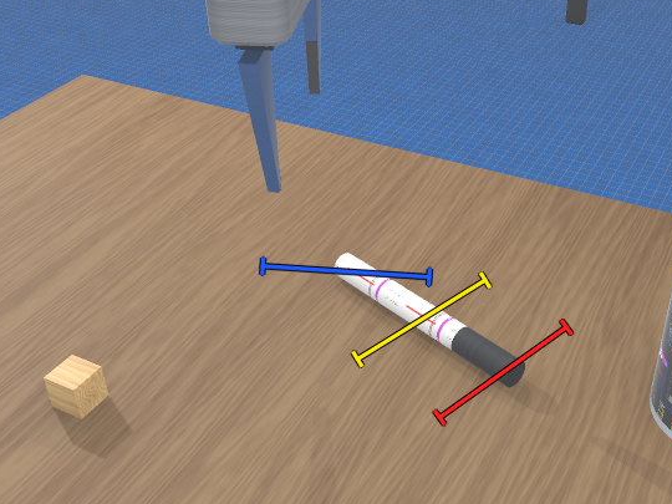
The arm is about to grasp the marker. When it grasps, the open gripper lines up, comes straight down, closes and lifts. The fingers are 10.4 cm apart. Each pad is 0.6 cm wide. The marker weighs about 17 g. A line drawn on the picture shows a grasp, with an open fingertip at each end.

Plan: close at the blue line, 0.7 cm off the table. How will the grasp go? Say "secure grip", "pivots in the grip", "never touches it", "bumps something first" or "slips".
slips
